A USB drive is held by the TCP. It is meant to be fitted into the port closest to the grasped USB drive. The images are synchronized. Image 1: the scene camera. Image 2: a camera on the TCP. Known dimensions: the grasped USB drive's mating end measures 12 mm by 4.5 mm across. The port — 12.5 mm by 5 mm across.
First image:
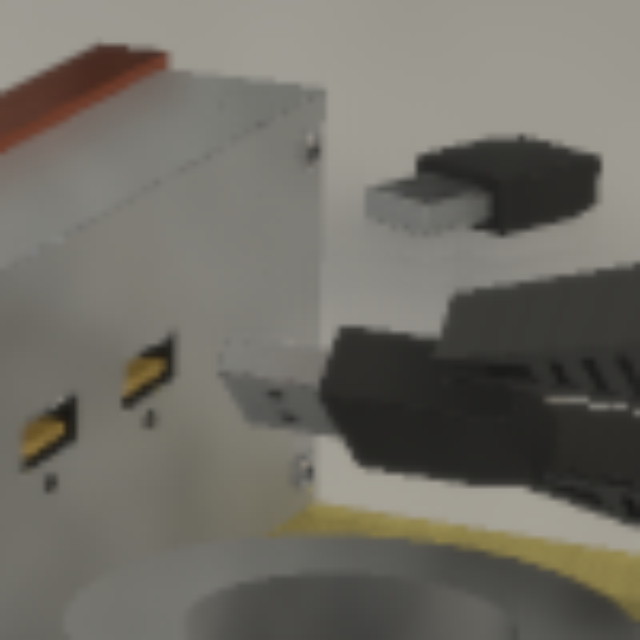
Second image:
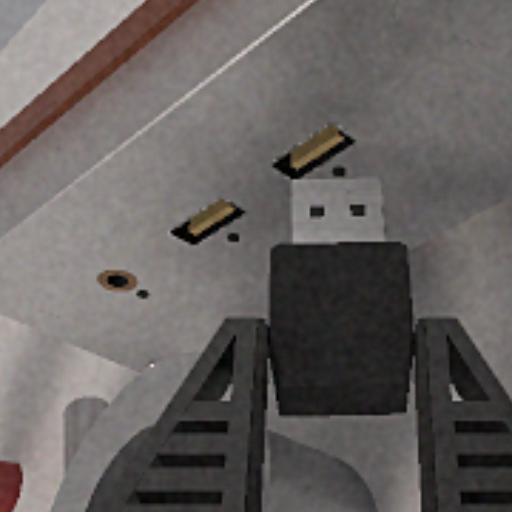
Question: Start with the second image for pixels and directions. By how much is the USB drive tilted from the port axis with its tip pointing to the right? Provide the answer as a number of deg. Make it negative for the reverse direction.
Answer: -1
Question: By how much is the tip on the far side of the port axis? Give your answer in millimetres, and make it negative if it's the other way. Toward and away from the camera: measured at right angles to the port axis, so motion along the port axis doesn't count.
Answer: -2.2
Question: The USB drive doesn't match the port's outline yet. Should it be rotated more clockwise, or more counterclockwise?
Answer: It should be rotated more counterclockwise.
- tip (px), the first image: (237, 379)
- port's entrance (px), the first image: (149, 371)
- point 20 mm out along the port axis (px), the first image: (331, 399)
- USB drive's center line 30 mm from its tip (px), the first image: (519, 422)
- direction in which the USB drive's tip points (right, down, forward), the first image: [-0.80, -0.13, 0.58]
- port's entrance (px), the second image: (312, 153)
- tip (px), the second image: (336, 188)
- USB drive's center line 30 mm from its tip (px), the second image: (342, 388)
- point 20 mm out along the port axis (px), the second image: (311, 270)
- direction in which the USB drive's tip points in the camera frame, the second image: [-0.03, -0.76, 0.65]
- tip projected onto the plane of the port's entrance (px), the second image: (336, 143)
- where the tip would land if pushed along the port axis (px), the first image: (165, 368)
